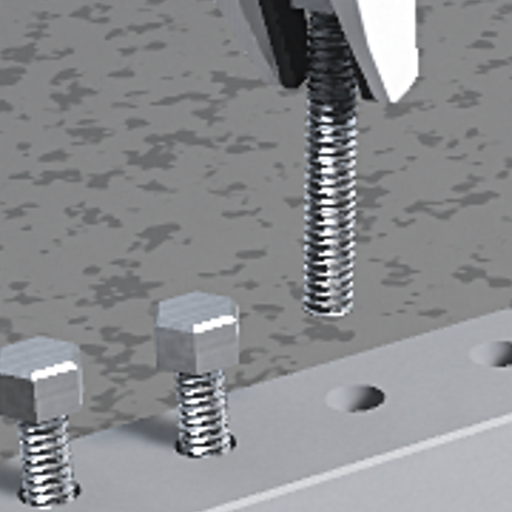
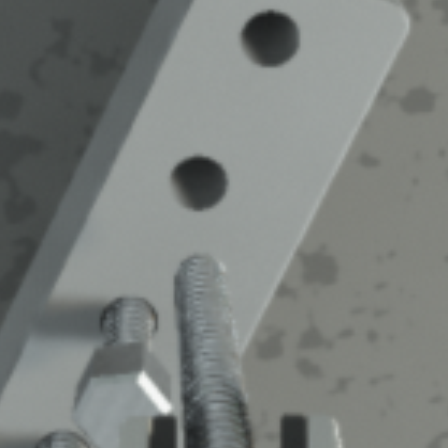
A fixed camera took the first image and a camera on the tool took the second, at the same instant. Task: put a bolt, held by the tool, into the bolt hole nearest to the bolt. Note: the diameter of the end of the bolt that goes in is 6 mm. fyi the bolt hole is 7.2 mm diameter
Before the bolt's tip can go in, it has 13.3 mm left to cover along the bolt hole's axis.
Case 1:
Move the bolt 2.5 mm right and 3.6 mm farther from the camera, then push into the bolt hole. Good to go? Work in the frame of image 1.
Not yet. Swing the bolt's rear end 4° left, pivoting on its tip. Then make that move, and slide it straight in.
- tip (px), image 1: (327, 309)
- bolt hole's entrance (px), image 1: (354, 398)
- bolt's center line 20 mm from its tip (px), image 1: (330, 146)
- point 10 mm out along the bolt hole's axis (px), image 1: (350, 321)
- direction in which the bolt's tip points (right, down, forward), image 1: [0.00, 0.95, 0.30]
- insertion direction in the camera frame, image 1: [0.08, 0.94, 0.33]
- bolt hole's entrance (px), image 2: (198, 183)
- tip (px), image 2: (200, 278)
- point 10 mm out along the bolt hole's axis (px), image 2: (199, 225)
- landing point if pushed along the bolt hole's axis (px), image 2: (199, 217)
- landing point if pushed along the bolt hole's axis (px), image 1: (334, 413)
